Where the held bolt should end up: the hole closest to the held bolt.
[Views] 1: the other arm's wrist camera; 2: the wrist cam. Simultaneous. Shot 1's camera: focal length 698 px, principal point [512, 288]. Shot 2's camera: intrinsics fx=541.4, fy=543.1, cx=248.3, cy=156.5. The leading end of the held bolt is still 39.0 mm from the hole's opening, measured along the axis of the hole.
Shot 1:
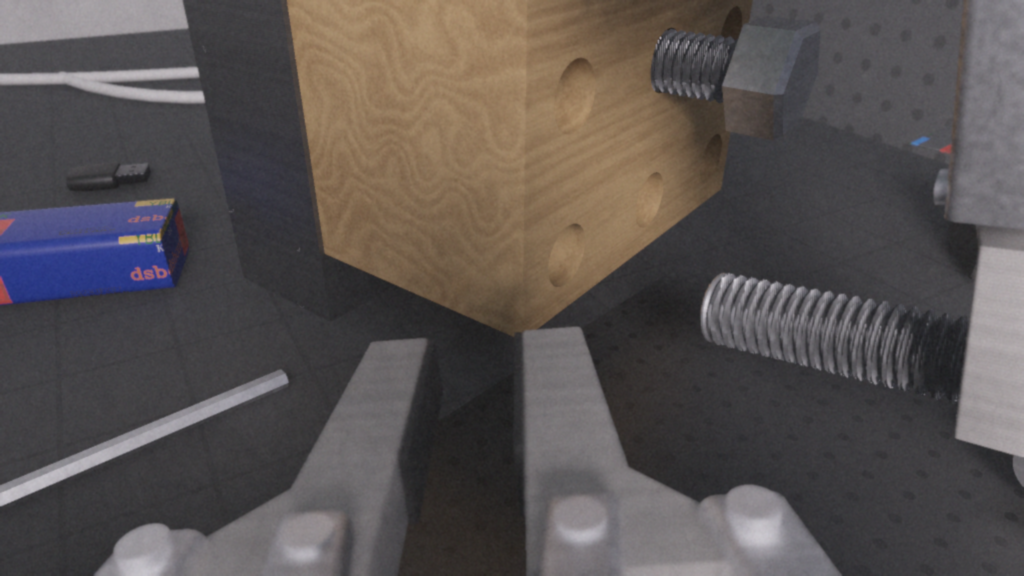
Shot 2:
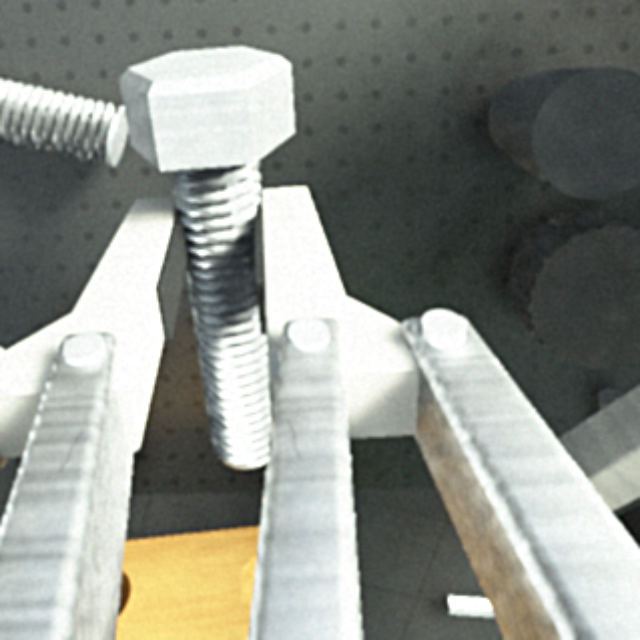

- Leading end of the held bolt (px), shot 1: [716, 307]
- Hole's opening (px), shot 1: [567, 255]
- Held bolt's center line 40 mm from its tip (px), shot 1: [921, 351]
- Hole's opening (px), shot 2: [272, 580]
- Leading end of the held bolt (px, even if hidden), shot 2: [247, 438]
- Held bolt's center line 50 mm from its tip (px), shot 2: [224, 246]
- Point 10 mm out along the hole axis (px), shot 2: [266, 546]
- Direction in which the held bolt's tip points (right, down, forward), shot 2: [0.08, 0.92, 0.38]
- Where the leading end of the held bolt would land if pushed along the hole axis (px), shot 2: [273, 581]
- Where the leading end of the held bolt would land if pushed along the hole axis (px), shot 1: [567, 255]
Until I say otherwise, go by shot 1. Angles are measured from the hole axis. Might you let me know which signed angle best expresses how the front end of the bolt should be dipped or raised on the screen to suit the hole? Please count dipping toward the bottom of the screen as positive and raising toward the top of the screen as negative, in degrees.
-7°
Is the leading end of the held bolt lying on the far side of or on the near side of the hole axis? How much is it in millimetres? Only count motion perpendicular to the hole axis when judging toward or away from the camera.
Near side, 0.1 mm
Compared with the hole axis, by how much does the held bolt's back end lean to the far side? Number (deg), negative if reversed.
-9
